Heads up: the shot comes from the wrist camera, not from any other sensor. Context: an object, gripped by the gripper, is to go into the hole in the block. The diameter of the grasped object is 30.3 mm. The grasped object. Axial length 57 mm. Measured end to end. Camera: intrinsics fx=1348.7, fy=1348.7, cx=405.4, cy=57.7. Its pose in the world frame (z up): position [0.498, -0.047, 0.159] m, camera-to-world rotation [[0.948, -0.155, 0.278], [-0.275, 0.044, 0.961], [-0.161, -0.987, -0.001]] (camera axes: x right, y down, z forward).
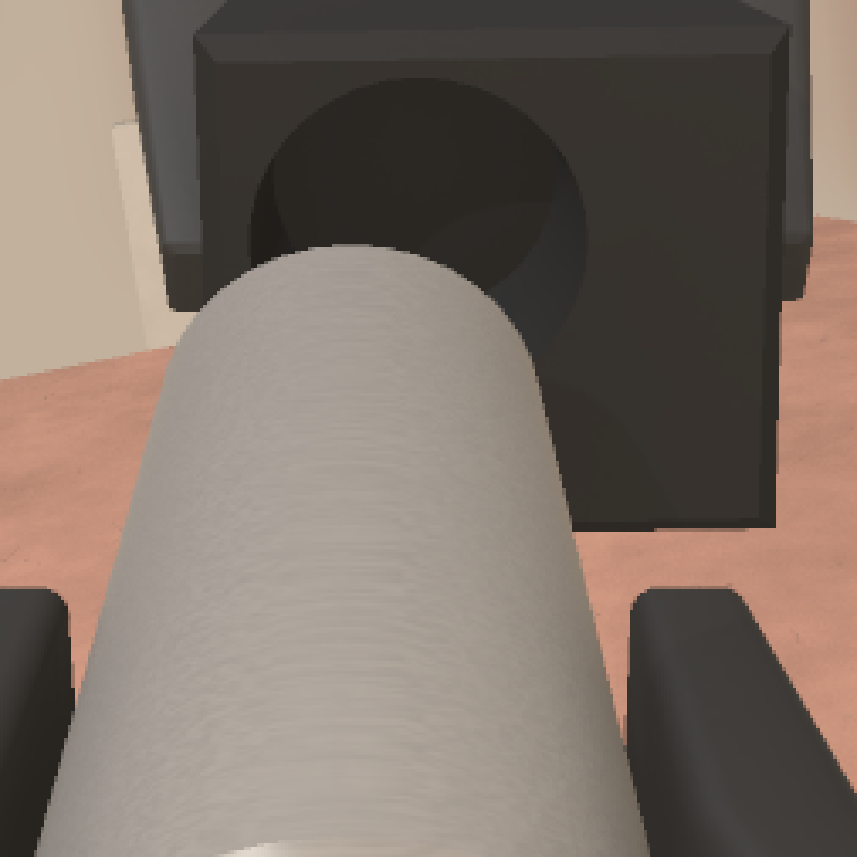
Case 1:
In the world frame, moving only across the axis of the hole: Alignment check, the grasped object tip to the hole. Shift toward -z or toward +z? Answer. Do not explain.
+z
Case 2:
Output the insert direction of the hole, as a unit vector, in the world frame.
[0.29, 0.94, 0.16]
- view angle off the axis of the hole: 17.1 degrees
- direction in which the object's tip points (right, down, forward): [-0.03, -0.29, 0.96]
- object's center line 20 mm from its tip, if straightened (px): (341,530)
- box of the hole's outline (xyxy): [249, 78, 586, 403]
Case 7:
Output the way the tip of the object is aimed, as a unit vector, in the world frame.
[0.28, 0.91, 0.29]
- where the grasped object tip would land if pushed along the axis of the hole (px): (358,306)
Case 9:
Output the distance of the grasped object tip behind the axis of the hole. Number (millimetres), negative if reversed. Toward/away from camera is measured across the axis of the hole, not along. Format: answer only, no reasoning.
6.4
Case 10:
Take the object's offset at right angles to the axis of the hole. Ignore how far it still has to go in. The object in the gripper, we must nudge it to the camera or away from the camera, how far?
To the camera, 6.4 mm.
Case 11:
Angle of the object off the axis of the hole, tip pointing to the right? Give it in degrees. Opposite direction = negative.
-1.4
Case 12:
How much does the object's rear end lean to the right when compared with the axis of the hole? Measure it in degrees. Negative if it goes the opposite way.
1.4
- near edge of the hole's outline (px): (421,77)
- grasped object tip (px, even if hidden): (351,405)
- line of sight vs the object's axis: 31.5 degrees
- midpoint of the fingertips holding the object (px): (351,752)
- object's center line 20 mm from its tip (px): (348,567)
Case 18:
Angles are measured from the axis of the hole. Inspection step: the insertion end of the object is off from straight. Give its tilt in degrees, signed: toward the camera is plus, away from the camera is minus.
7.9°
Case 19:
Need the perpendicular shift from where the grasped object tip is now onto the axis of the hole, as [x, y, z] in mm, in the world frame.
[6.3, -2.8, 5.2]
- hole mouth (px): (418,244)
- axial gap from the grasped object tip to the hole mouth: 23.4 mm
